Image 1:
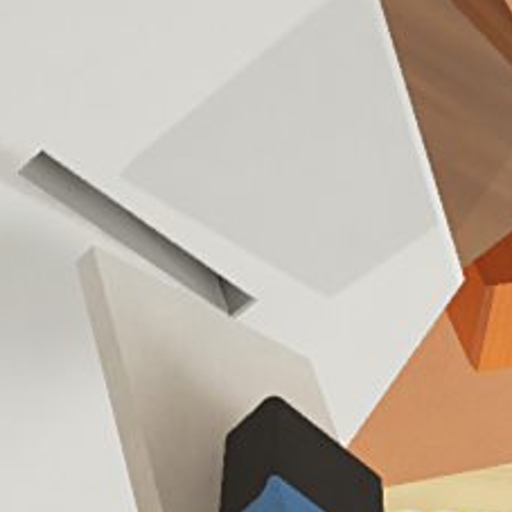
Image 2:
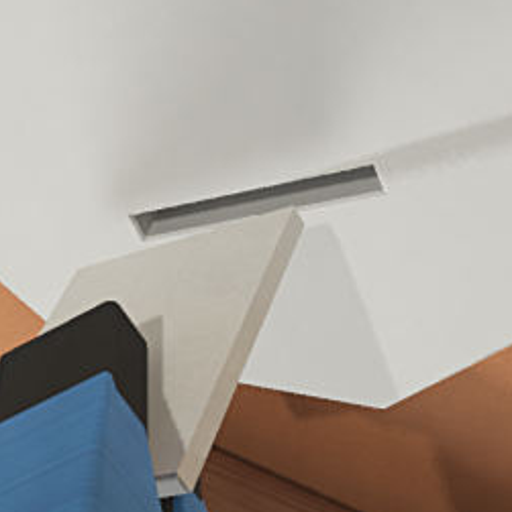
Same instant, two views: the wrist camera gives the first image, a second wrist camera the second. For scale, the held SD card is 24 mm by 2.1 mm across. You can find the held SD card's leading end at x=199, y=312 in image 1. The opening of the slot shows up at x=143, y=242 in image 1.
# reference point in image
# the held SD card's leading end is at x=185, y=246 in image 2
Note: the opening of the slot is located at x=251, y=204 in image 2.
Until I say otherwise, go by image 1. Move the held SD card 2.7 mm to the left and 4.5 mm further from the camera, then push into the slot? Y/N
No. That move goes the wrong way. Roll the held SD card 5° clockwise, as seen from its back end. Move the held SD card 2.7 mm to the left and 4.5 mm nearer to the camera. Then slide it straight in.
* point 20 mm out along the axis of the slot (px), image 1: x=196, y=424
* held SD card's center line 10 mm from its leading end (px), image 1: x=227, y=401
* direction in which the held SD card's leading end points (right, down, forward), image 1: [-0.26, -0.76, 0.60]
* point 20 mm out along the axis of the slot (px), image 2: x=183, y=349
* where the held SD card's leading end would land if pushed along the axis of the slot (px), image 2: x=201, y=214
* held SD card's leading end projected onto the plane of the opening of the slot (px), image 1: x=187, y=272
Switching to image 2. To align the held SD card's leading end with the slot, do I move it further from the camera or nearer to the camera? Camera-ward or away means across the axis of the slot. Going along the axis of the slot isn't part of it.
nearer
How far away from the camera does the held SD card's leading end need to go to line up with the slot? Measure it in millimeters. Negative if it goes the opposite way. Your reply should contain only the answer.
-3.7
